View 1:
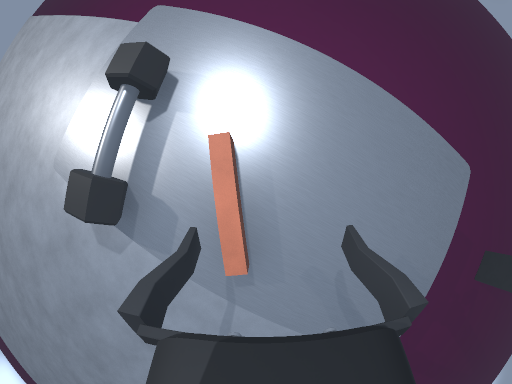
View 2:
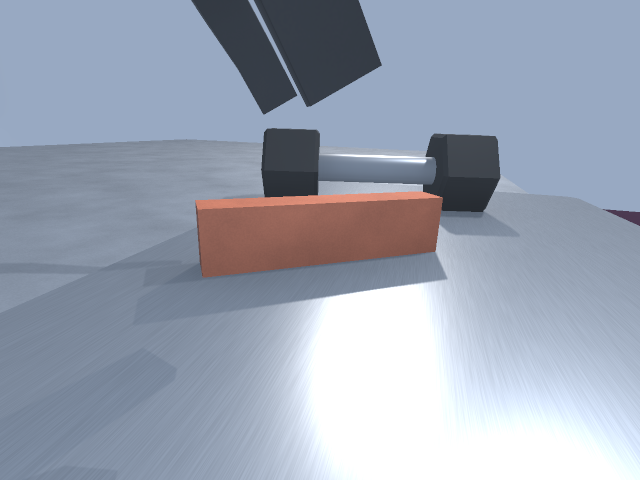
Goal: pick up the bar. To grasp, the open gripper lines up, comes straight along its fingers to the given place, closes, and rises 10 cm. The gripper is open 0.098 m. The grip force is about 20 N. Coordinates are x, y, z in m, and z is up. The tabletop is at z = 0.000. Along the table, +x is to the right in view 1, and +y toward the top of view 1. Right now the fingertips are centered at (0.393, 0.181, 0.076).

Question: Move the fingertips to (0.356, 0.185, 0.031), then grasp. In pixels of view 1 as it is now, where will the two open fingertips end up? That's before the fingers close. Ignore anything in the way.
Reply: (174, 224) and (283, 224)

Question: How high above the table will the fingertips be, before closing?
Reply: 0.031 m

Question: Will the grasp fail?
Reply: No.

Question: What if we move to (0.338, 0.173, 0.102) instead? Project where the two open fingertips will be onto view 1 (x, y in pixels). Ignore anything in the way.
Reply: (109, 251) and (262, 261)

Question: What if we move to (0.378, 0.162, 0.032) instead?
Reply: (196, 250) and (307, 250)

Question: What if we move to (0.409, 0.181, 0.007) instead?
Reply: (233, 227) and (332, 225)

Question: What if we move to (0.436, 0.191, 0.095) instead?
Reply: (262, 227) and (410, 220)
